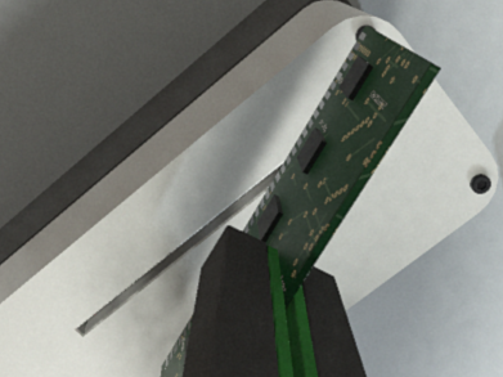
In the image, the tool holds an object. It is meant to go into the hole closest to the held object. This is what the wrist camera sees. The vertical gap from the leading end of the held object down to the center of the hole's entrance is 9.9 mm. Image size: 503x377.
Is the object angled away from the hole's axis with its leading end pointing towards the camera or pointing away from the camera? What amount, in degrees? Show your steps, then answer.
If it were straight, the object would be seen about 22° from end-on
It's seen about 23° from end-on
Its tail end leans 23 - 22 = 1° away from the camera, so its leading end points towards the camera
Answer: Towards, 1°
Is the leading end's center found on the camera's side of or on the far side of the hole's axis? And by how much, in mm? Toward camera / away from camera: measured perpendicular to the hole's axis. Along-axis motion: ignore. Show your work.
Leading end at [259, 210], hole at [218, 221]
Gap along the axis ≈ 9.9 mm
Pushed straight in, it lands at [255, 192]
Its miss has a component of 24.4 px towards the camera
Scale that way ≈ 4.42 px/mm
Offset = 24.4 / 4.42 = 5.5 mm
Answer: Camera's side, 5.5 mm
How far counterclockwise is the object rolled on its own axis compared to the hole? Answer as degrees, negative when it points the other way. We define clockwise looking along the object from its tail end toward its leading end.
21
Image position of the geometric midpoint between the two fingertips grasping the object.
[268, 273]
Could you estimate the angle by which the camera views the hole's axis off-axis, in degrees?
23°
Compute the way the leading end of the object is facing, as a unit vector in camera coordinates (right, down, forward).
[-0.03, -0.32, 0.95]
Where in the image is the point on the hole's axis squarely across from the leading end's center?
[218, 241]
